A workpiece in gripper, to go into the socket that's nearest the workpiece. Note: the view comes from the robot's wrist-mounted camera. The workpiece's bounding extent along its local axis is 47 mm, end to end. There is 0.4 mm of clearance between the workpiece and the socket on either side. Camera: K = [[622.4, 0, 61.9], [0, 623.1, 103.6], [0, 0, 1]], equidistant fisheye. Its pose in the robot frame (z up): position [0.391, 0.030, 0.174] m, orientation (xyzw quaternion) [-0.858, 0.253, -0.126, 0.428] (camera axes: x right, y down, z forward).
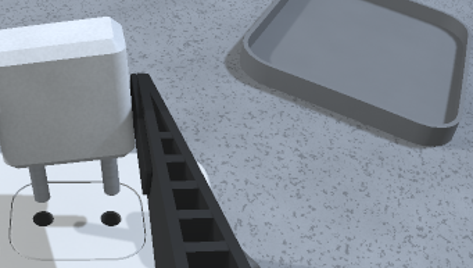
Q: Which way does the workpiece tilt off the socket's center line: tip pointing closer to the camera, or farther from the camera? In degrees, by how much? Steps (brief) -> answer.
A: If it were straight, the workpiece would be seen about 45° from end-on
It's seen about 54° from end-on
Its top leans 54 - 45 = 9° farther from the camera, so its tip points closer to the camera
=> Closer, 9 deg
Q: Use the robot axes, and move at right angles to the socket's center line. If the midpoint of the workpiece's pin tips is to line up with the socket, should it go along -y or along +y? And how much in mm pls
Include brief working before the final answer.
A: Move right ≈ 0.1 mm, along [0.82, -0.57, 0.00]
Move farther from the camera ≈ -0.3 mm, along [0.57, 0.82, 0.00]
y: 0.1 × -0.57 + -0.3 × 0.82 = -0.3 mm
=> -y, 0.3 mm
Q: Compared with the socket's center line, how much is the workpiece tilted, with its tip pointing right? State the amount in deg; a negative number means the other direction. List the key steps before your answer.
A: Tip at (77, 195)
30 mm back along its center line: (62, 98)
If it were straight, that would be at (79, 107)
The difference has a component of 17.0 px left
At about 4.11 px/mm, that's 17.0 / 4.11 = 4.1 mm
Its top leans asin(4.1 / 30) = 8° that way, so its tip points right
=> 8
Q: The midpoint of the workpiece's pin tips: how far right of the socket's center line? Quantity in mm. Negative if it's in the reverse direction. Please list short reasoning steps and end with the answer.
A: Tip at (77, 195), socket at (77, 218)
Gap along the axis ≈ 8.9 mm
Pushed straight in, it lands at (76, 218)
Its miss has a component of 0.4 px left
Scale that way ≈ 3.56 px/mm
Offset = 0.4 / 3.56 = 0.1 mm
=> -0.1
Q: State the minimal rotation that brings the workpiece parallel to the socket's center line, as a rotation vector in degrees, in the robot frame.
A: [12, 2, 0]
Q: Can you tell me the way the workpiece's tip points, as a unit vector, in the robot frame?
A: [0.03, -0.20, -0.98]
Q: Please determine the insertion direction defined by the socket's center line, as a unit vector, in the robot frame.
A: [0.00, 0.00, -1.00]
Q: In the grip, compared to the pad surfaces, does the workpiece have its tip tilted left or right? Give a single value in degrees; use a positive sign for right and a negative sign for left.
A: 8
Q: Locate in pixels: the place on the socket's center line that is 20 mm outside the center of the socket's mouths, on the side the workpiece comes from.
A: (78, 166)
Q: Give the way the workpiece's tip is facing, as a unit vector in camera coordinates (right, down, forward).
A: [0.13, 0.88, 0.46]
